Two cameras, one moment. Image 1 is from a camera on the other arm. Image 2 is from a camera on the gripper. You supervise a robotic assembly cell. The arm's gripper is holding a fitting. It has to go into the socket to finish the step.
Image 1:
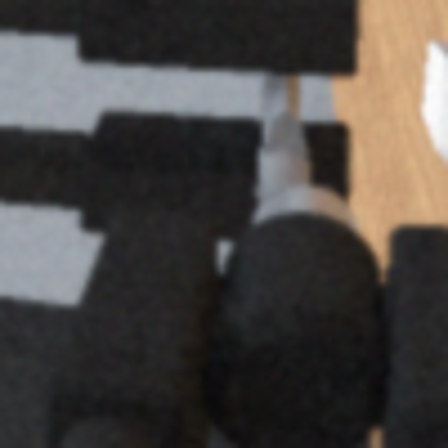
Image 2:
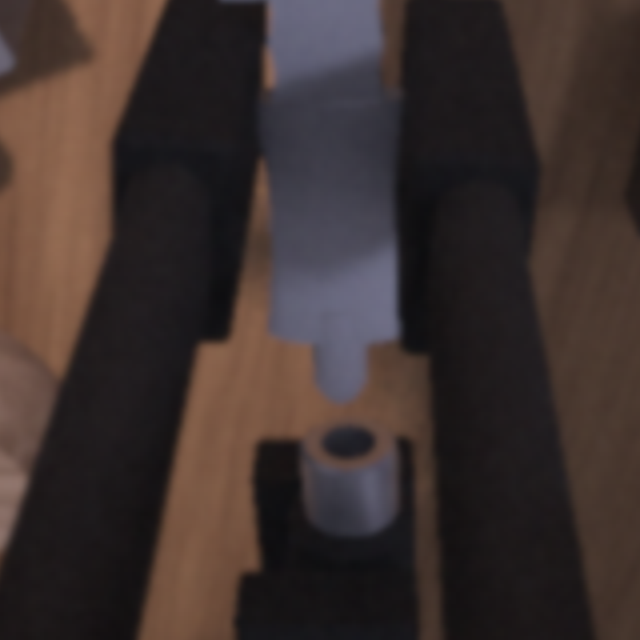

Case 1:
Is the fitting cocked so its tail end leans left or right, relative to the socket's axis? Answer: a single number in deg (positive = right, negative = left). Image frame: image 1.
-3
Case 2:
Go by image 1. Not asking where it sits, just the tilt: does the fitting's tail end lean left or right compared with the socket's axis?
Left
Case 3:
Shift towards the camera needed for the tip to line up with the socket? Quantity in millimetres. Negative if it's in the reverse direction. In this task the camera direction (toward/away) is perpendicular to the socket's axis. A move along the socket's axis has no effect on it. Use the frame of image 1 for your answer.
0
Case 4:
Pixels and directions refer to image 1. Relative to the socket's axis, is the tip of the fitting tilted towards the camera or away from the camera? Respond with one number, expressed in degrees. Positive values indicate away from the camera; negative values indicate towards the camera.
0
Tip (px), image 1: (284, 203)
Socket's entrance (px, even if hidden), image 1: (305, 234)
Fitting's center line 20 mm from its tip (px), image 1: (282, 117)
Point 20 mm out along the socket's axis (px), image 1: (310, 141)
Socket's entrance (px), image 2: (348, 442)
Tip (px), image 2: (340, 393)
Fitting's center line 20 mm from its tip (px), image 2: (331, 182)
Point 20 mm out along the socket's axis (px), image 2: (340, 241)
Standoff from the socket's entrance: 7 mm
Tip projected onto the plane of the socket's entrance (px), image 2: (343, 455)
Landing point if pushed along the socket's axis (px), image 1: (281, 238)
